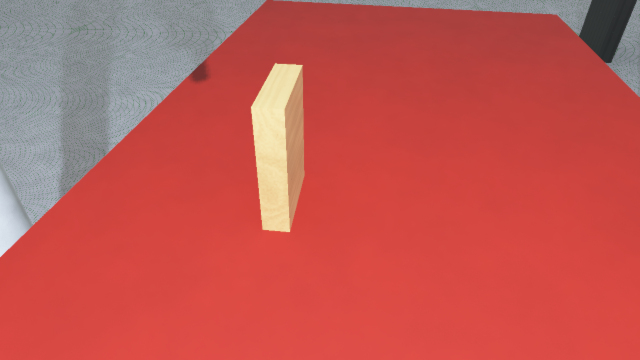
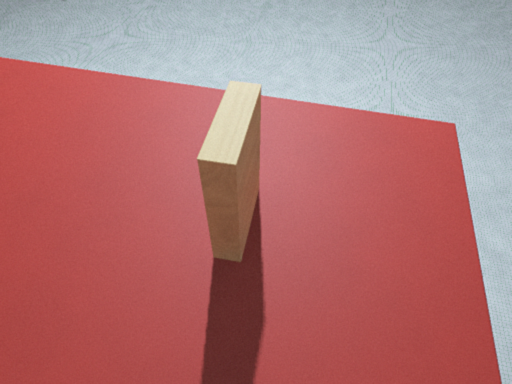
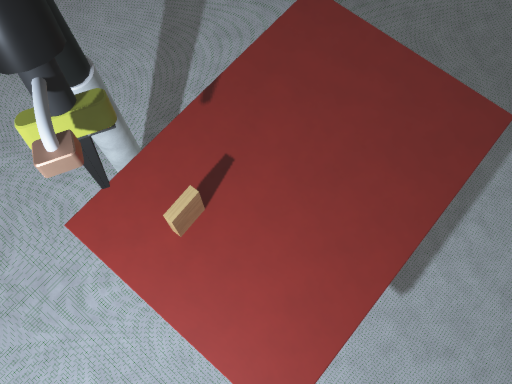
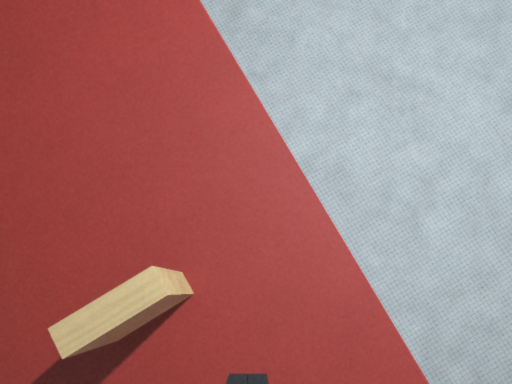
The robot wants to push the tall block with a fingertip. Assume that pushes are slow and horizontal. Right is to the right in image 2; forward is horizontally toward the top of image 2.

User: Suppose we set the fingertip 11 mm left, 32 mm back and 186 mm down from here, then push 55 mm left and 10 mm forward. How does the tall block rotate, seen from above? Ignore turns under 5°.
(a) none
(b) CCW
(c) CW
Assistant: b
